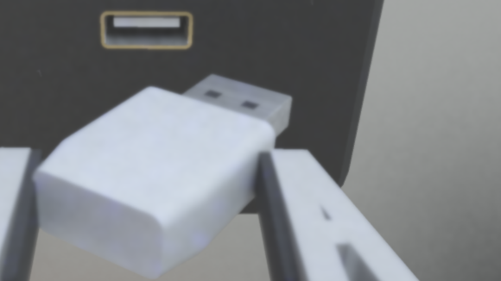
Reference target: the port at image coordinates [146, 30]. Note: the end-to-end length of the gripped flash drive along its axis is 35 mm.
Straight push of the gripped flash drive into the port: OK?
No. Tilt the gripped flash drive's tail end 31.6° right and 10.9° farther from the camera, pivoting on its tip. Shift the gripped flash drive 13.3 mm left and 5.2 mm closer to the camera. Then slide it straight in.
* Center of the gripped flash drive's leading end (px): [249, 99]
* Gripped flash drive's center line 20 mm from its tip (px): [172, 161]
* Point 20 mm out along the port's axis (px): [145, 101]
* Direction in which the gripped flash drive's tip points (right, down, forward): [0.54, -0.41, 0.74]
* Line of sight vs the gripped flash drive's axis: 34.1°
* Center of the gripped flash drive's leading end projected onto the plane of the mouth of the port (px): [239, 51]
